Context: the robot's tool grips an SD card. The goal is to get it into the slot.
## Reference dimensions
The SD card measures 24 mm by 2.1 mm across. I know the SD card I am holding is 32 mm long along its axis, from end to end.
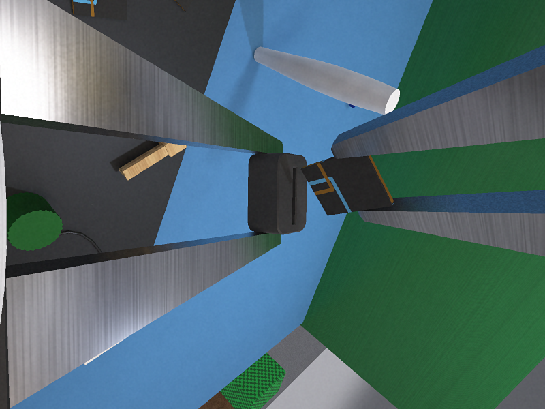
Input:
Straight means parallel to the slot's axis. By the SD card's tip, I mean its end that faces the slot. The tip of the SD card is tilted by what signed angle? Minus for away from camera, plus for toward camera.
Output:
-16°

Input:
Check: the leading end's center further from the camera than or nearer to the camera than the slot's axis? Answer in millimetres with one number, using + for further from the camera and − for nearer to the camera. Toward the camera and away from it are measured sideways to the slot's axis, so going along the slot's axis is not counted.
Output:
1.7

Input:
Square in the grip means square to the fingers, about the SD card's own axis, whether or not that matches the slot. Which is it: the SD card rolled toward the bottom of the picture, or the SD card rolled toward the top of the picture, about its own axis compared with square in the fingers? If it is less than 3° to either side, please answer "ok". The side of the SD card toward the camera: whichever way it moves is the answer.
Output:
Up

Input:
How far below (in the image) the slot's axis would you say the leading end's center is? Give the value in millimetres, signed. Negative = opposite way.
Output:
-2.0

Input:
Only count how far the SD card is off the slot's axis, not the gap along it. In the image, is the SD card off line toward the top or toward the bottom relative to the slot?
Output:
Toward the top

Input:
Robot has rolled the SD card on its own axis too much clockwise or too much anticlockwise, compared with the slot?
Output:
anticlockwise

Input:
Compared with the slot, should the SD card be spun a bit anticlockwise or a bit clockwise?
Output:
clockwise

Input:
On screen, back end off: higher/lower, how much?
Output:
Higher, 11°

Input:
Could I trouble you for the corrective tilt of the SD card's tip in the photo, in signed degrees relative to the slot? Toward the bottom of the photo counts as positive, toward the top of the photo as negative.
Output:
-11°
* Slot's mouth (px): (294, 195)
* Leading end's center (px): (315, 191)
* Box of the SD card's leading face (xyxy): [300, 166, 329, 215]
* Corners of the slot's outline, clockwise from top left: (293, 167), (296, 167), (295, 223), (292, 223)
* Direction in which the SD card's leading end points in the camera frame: [-0.62, 0.14, 0.77]

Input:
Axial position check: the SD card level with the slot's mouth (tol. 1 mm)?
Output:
No
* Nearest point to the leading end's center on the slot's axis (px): (313, 196)
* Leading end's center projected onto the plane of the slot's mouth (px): (296, 191)
